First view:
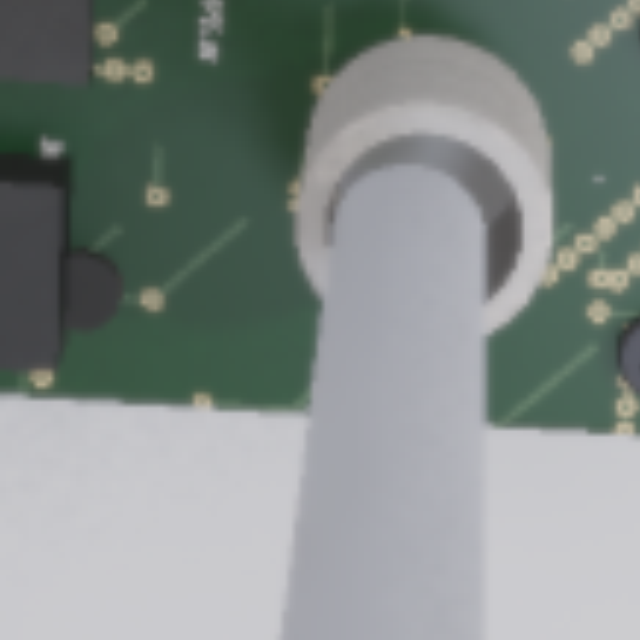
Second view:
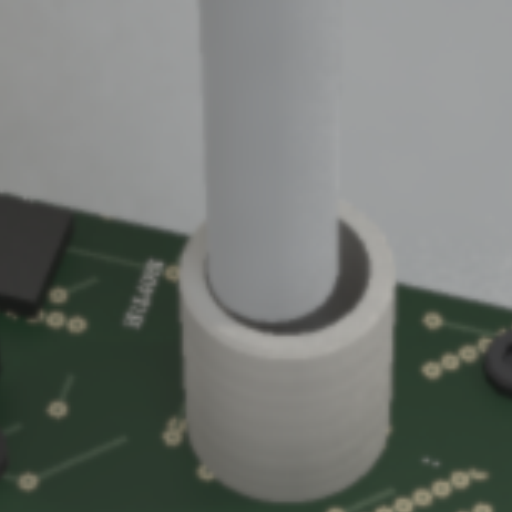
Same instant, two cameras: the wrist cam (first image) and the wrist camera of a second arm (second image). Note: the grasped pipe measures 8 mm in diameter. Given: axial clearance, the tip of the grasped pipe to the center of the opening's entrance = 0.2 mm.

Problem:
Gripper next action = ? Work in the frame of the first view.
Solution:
It's lined up and straight, so slide it straight in.
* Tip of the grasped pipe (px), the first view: (408, 238)
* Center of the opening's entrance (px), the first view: (424, 229)
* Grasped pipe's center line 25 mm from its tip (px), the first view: (399, 378)
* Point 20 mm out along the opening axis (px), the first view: (419, 338)
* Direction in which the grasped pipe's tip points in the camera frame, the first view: [-0.11, -0.35, 0.93]
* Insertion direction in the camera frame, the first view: [-0.11, -0.35, 0.93]
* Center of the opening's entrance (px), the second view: (287, 268)
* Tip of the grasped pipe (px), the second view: (272, 270)
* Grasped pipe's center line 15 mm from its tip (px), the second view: (271, 113)
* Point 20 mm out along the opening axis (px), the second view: (286, 55)
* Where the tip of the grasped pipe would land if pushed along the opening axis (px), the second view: (272, 271)
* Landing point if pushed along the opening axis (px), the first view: (408, 237)
